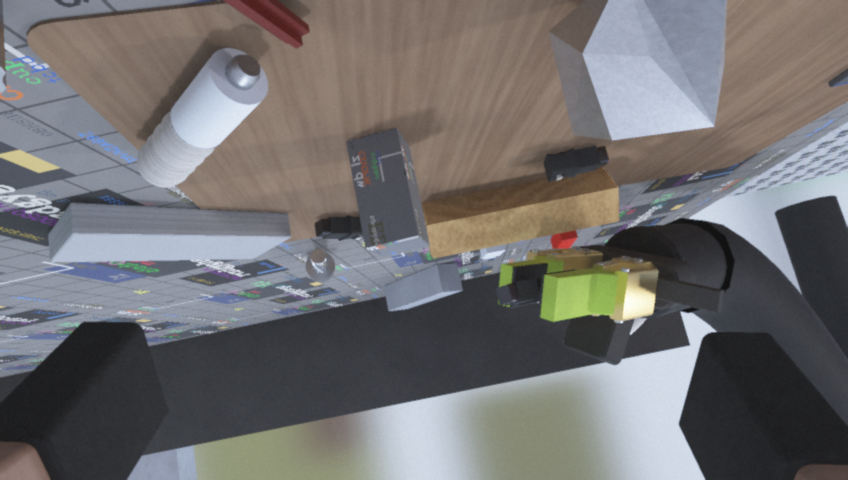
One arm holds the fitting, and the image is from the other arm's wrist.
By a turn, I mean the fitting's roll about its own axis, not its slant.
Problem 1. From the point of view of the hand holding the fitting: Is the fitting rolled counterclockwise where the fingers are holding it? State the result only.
no
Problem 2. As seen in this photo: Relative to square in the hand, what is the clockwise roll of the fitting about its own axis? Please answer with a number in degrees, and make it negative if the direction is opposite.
-25.6
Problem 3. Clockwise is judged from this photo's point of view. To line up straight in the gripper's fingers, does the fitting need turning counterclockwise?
no
